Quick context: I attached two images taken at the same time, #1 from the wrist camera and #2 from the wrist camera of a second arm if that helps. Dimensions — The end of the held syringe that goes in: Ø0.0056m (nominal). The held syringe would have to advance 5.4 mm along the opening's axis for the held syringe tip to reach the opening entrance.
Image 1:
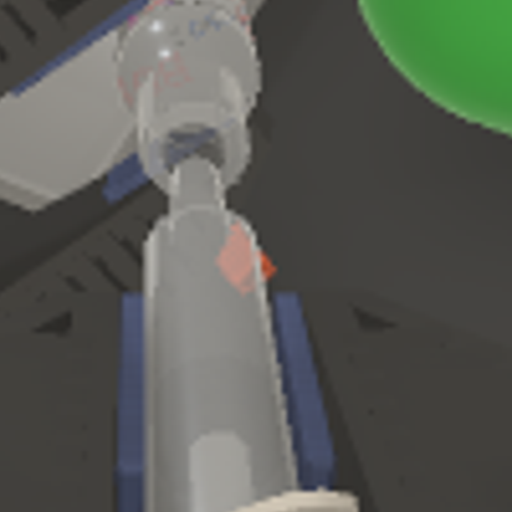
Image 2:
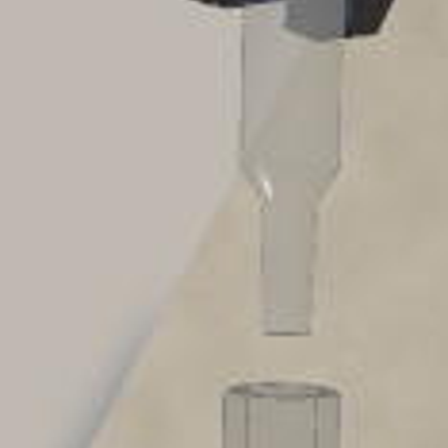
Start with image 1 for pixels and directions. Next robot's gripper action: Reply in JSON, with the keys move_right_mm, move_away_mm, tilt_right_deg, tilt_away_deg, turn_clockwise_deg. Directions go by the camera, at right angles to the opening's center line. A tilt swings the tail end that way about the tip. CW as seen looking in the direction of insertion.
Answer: {"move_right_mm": 0.2, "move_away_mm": -0.3, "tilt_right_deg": 0, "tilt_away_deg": 0, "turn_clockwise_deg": 0}
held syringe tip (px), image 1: (195, 177)
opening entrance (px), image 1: (194, 152)
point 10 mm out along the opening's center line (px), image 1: (198, 195)
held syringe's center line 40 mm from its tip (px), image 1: (215, 413)
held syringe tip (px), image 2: (286, 334)
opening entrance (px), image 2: (282, 390)
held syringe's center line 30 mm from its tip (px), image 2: (292, 16)
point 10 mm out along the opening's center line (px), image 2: (285, 284)
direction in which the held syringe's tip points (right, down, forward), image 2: [-0.03, 0.99, -0.13]
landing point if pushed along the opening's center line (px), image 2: (284, 391)
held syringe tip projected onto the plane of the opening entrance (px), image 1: (193, 155)
